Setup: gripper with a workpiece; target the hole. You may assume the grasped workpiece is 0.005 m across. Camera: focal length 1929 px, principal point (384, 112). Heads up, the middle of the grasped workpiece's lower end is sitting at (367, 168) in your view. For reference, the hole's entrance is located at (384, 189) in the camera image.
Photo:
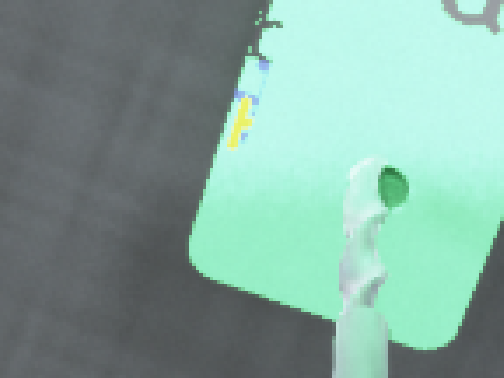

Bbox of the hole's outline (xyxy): [360, 167, 408, 211]
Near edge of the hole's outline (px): (390, 168)
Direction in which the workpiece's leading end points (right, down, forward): [0.01, -0.43, 0.90]
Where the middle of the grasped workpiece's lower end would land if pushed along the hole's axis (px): (371, 154)
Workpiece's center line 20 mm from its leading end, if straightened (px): (342, 256)
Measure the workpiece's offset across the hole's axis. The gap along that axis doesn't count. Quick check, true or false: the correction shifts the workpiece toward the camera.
False
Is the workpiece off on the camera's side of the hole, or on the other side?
the camera's side
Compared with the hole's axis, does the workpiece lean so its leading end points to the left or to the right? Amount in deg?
6° left
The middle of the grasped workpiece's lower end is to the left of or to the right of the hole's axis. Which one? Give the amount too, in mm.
2.4 mm left
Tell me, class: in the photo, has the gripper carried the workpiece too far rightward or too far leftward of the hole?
It has carried it too far leftward.
